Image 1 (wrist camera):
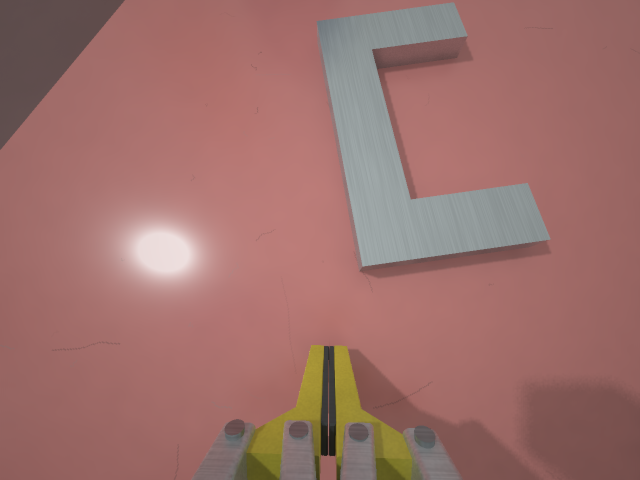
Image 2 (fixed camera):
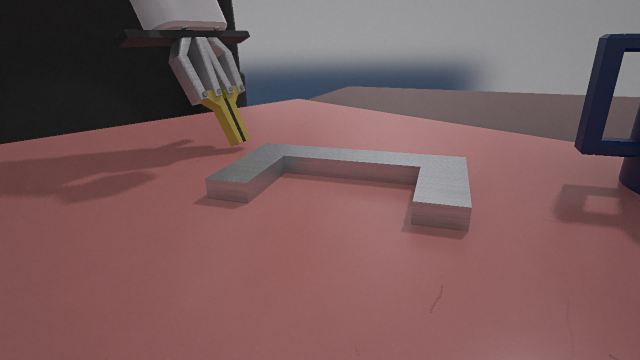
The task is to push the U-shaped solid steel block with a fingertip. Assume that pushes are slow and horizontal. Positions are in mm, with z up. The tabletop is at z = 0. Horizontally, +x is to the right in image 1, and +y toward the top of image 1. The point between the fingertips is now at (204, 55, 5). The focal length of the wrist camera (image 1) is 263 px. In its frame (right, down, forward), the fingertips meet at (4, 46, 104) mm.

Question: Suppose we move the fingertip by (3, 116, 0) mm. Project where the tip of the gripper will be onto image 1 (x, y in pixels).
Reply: (332, 114)

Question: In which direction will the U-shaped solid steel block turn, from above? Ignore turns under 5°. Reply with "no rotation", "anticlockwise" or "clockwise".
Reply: no rotation

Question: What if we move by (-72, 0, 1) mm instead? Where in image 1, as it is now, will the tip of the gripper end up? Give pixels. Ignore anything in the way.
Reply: (150, 356)

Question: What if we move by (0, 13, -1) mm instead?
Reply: (328, 322)

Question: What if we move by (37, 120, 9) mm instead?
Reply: (403, 92)

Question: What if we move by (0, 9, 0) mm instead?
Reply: (328, 331)

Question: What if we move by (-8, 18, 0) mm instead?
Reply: (310, 309)
